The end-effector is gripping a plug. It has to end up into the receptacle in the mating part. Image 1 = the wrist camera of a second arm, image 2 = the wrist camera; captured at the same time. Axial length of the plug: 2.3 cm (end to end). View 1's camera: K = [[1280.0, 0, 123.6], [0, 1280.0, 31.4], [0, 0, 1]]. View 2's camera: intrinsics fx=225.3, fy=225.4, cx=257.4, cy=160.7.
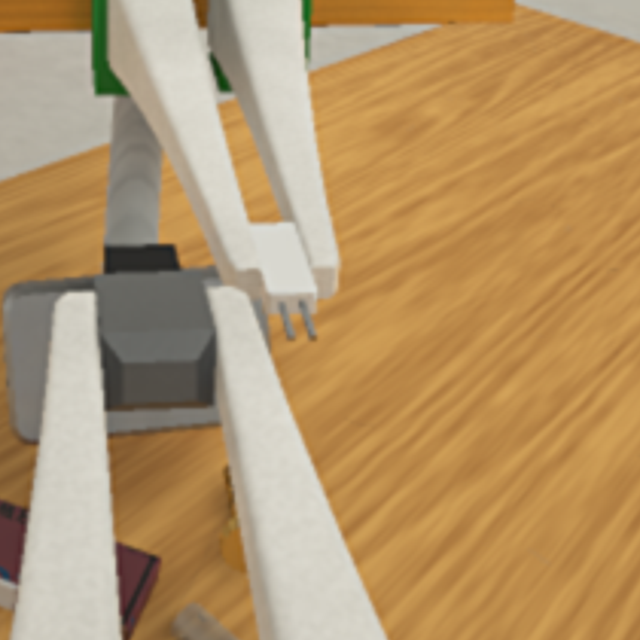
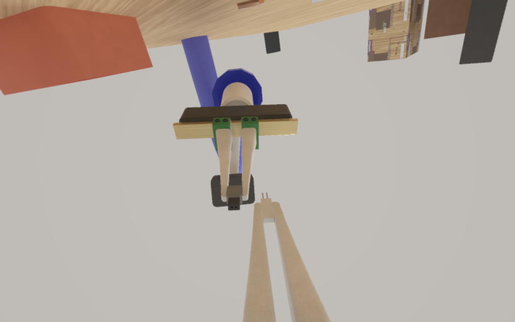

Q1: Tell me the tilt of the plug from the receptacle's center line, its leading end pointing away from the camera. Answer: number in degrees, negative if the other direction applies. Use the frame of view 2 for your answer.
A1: -7
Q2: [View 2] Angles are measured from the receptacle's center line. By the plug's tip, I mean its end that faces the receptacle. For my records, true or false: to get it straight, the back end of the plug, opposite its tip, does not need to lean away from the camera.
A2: True
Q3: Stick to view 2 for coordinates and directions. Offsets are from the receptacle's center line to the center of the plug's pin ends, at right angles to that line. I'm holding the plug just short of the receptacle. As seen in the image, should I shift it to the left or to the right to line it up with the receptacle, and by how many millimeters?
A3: To the left, 19.5 mm
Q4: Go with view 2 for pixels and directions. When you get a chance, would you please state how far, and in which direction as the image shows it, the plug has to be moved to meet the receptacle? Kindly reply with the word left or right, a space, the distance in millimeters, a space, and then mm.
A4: left 19.5 mm
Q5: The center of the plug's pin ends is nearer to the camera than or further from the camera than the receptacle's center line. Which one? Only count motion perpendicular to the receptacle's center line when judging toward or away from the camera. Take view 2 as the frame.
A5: Nearer
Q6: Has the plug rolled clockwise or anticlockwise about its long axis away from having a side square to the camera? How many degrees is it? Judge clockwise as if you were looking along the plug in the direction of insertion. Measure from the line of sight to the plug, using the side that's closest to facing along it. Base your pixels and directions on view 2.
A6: Hard to tell from this view: somewhere between 29° clockwise and 25° anticlockwise. A closer look or another angle would help.
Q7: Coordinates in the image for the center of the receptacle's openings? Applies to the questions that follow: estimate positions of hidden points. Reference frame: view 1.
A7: (139, 264)
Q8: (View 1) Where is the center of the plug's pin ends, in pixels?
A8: (302, 338)
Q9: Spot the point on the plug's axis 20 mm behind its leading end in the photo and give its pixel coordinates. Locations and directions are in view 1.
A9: (274, 246)
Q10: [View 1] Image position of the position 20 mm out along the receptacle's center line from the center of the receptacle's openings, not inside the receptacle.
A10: (126, 193)
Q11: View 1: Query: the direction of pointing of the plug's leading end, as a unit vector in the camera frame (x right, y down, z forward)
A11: [0.06, 0.39, -0.92]
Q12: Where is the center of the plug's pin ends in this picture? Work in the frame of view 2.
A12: (264, 192)
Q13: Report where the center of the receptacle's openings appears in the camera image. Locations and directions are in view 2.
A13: (233, 207)
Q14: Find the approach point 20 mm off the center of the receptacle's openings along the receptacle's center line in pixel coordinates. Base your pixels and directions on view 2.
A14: (232, 227)
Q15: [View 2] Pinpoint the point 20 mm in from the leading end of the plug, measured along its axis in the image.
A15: (268, 216)
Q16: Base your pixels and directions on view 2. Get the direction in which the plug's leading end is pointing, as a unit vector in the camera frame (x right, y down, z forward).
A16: [-0.07, -0.49, 0.87]
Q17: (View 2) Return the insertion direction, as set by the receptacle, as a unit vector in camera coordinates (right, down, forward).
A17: [-0.06, -0.38, 0.92]
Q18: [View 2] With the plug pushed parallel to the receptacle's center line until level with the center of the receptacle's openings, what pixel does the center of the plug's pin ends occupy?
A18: (263, 188)
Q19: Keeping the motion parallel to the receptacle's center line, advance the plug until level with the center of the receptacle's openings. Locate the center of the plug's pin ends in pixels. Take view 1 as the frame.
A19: (313, 364)
